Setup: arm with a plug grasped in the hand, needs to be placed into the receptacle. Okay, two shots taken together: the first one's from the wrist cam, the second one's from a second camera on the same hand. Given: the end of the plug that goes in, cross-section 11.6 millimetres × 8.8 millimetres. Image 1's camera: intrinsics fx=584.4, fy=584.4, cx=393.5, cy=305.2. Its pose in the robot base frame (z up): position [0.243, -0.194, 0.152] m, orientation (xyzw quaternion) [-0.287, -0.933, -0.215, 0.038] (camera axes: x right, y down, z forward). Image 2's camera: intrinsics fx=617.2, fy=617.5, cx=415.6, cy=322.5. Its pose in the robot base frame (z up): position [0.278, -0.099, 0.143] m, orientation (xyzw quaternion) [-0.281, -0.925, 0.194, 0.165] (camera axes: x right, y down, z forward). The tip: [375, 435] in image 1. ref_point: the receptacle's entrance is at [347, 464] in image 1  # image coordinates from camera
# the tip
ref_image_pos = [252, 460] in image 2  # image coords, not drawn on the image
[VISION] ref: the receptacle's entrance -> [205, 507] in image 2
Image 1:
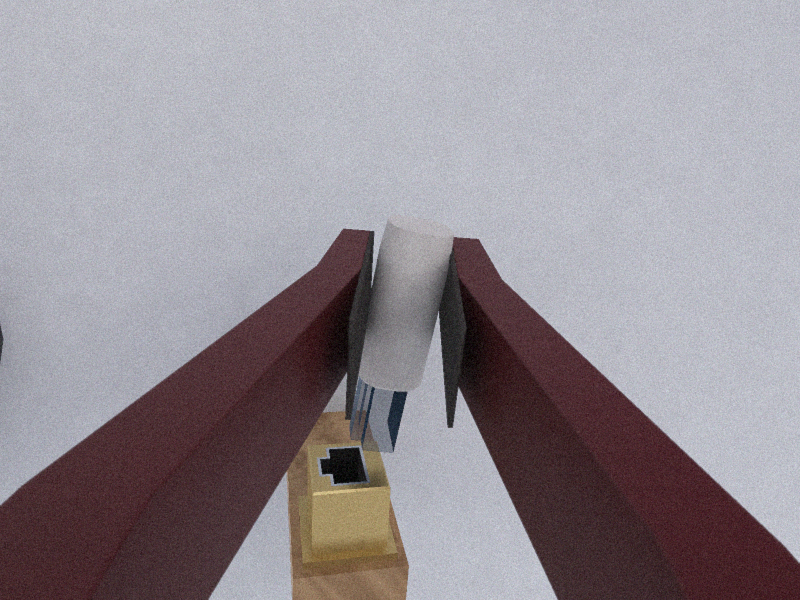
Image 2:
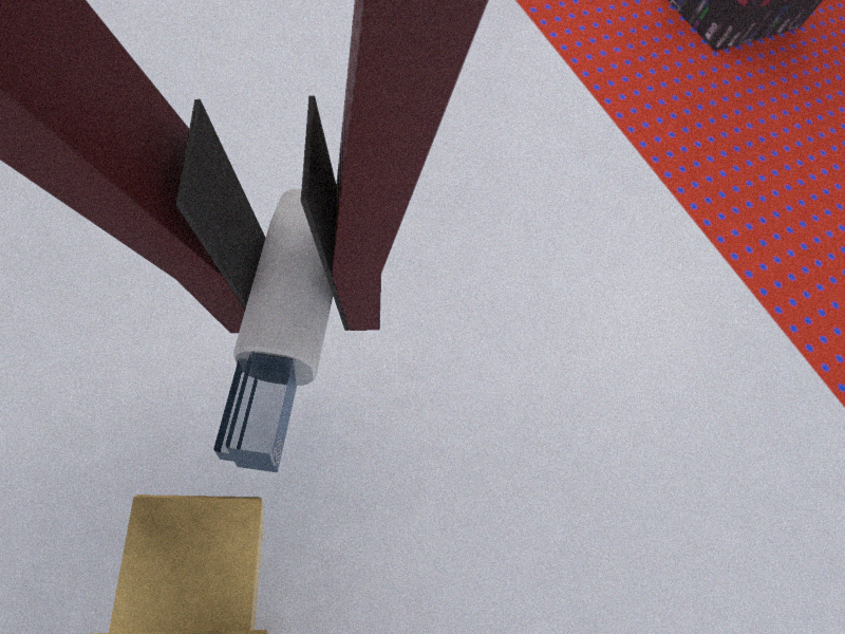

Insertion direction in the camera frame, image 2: [0.02, 0.89, -0.46]

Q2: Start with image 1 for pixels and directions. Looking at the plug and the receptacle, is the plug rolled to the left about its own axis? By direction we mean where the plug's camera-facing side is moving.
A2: Yes

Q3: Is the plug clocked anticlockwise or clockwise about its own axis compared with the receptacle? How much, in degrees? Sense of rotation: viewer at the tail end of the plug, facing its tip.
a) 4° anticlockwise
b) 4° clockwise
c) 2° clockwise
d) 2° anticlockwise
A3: b
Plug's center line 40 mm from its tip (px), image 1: [413, 260]
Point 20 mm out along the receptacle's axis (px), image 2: [222, 376]

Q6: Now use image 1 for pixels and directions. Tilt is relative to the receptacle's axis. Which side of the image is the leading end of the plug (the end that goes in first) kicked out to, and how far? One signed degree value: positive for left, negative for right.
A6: 8°
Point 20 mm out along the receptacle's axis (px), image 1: [349, 384]
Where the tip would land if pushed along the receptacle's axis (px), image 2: [247, 508]
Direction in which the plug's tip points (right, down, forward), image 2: [-0.12, 0.88, -0.47]

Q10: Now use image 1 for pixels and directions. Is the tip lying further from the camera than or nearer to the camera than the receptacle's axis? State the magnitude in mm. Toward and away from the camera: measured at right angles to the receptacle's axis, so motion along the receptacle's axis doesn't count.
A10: Further, 1.1 mm

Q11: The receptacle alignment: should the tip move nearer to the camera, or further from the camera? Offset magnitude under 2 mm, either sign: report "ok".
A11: ok
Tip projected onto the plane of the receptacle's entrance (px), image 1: [373, 462]
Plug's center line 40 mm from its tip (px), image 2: [305, 242]
